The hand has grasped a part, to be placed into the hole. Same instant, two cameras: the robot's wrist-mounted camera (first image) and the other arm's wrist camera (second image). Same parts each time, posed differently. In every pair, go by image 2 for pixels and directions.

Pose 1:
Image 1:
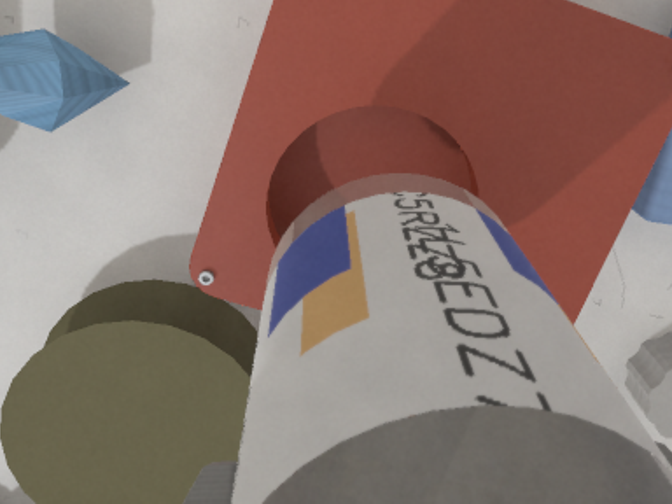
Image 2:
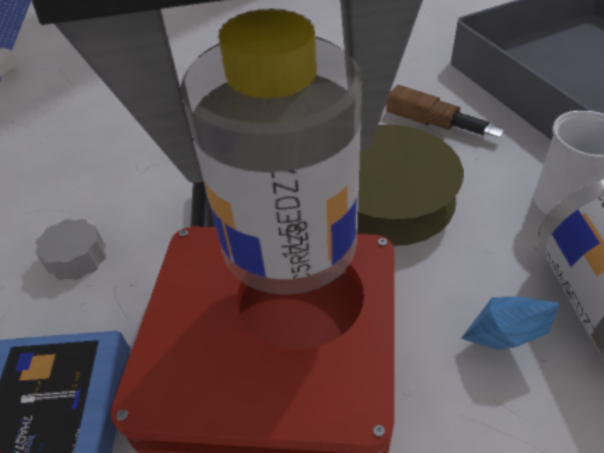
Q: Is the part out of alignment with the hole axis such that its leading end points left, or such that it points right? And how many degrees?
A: 0 degrees

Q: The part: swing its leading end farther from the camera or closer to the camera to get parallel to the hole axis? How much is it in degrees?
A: 0 degrees

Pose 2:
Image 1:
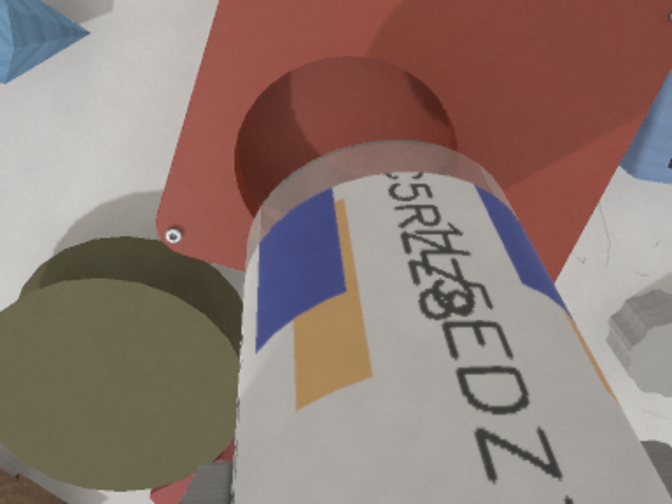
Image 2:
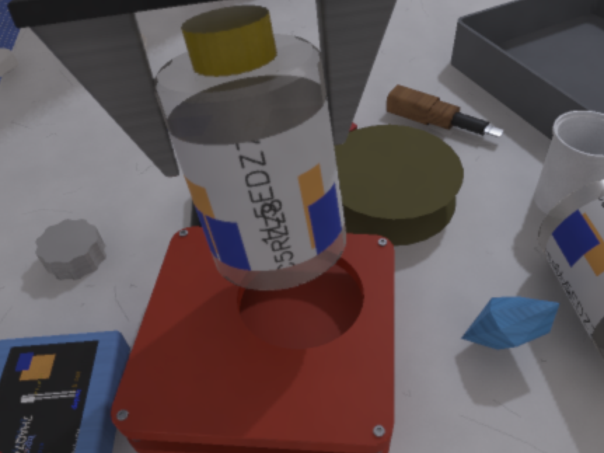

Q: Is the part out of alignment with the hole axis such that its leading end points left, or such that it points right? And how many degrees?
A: right, 5 degrees

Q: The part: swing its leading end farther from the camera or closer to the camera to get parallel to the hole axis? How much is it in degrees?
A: farther, 11 degrees
